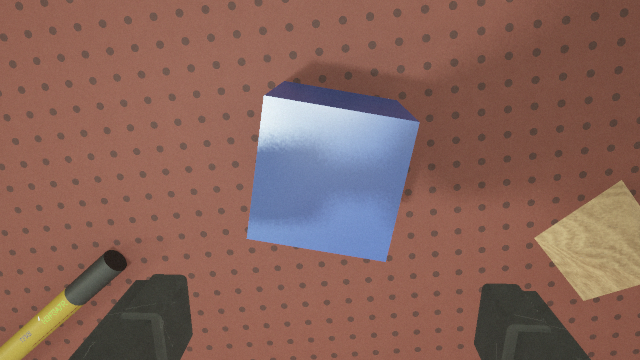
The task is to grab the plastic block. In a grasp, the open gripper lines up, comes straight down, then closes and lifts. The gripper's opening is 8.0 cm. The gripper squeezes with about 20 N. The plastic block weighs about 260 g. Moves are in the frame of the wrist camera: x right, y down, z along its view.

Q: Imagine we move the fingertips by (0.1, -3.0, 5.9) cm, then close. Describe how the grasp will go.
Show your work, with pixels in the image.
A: Open fingertips: (236, 193) and (426, 197)
Their height above the table: 7.4 cm
Way in: clear.
Between the pads: nothing. They close 0.5 cm short of it.
Answer: The fingers miss it, and close on air.

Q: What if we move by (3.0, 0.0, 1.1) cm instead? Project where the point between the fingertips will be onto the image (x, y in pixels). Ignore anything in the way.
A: (428, 299)

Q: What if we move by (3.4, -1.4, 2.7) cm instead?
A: (427, 245)
